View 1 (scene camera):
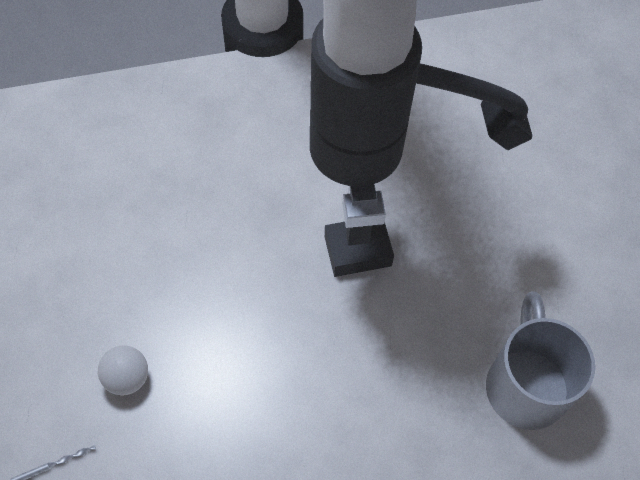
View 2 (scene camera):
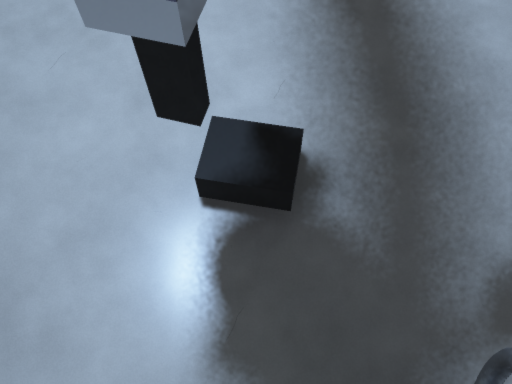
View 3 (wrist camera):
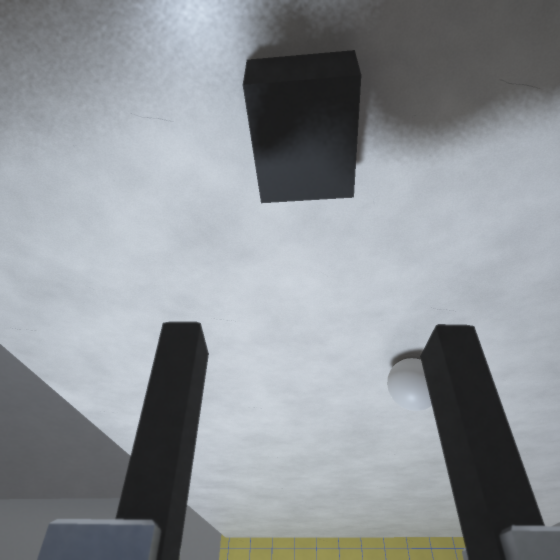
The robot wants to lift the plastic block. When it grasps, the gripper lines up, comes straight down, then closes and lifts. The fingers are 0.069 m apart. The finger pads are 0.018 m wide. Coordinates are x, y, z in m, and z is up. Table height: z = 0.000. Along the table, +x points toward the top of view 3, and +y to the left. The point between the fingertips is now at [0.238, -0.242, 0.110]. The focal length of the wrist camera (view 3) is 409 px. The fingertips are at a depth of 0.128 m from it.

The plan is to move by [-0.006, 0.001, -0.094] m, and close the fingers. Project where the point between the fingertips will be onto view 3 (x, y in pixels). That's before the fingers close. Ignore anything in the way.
[304, 175]

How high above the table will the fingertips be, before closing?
0.016 m

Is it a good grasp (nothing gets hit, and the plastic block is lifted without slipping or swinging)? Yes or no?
Yes

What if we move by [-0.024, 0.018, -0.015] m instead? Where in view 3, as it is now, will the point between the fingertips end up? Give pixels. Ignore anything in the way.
[263, 336]

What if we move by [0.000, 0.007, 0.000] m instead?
[294, 335]

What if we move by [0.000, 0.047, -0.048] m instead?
[189, 231]

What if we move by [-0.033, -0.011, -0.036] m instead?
[333, 308]

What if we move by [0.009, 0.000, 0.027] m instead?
[322, 406]

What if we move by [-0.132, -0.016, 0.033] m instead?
[333, 533]

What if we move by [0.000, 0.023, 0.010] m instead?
[239, 364]

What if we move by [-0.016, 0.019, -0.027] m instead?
[259, 299]
